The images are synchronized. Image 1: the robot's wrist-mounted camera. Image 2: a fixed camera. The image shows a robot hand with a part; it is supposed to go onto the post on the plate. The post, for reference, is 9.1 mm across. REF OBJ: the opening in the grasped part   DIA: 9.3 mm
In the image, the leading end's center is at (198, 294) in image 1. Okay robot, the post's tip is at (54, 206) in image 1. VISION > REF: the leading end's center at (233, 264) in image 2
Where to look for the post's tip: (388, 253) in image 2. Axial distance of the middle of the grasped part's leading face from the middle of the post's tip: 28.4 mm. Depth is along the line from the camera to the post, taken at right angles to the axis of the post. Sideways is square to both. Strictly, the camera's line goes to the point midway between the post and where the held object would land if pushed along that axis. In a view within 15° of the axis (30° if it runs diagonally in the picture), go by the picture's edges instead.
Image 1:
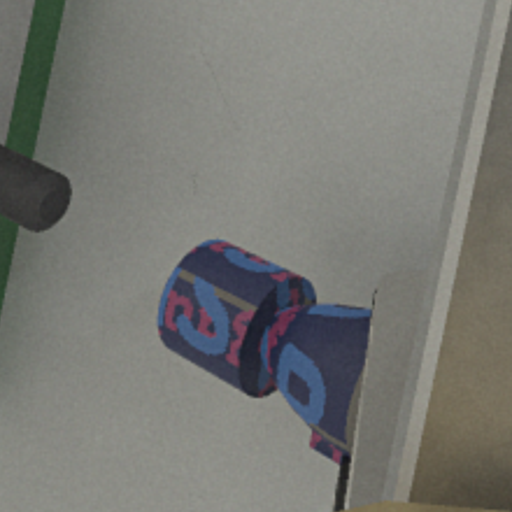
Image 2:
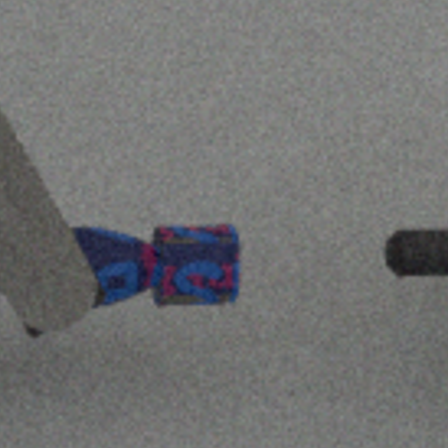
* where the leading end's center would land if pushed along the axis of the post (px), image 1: (63, 221)
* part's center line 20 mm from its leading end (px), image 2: (123, 266)

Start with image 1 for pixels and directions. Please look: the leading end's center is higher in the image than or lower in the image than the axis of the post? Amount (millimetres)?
lower, 1.3 mm

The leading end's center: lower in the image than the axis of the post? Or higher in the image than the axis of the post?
lower
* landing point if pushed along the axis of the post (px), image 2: (384, 260)
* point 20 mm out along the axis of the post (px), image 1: (146, 254)
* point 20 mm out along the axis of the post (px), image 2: (281, 255)

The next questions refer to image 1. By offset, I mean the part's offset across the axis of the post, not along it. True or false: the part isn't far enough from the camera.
False

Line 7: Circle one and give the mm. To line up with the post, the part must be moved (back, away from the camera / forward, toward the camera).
Forward, toward the camera, 3.2 mm
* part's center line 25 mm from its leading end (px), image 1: (352, 374)

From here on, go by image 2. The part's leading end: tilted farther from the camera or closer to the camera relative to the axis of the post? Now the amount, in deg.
farther, 1°

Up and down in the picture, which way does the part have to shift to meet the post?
Up

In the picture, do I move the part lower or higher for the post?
Move it higher in the picture.

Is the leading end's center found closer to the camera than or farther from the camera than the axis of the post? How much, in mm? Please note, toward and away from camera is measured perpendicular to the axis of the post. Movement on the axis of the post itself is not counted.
farther, 3.1 mm

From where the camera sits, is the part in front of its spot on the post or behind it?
behind
